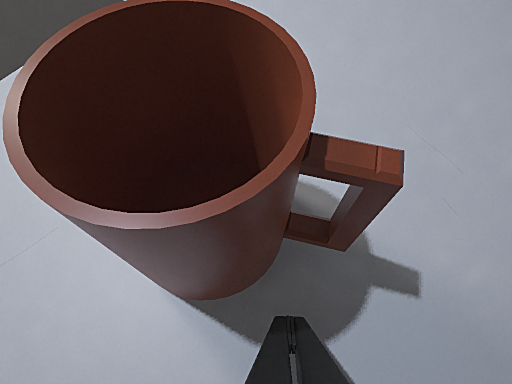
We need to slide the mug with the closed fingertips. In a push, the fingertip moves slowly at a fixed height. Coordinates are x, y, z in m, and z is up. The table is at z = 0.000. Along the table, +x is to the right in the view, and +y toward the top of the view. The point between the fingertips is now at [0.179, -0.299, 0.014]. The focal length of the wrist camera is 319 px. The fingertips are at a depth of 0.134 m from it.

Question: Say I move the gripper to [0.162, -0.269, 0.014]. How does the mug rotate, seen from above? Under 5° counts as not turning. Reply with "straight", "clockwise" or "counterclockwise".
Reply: straight

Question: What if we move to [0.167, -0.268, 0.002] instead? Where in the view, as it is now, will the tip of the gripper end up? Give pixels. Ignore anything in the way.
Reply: [259, 256]

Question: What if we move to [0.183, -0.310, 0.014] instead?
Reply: [301, 347]

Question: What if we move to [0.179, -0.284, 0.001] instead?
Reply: [284, 287]

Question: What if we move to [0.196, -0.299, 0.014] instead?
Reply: [328, 320]
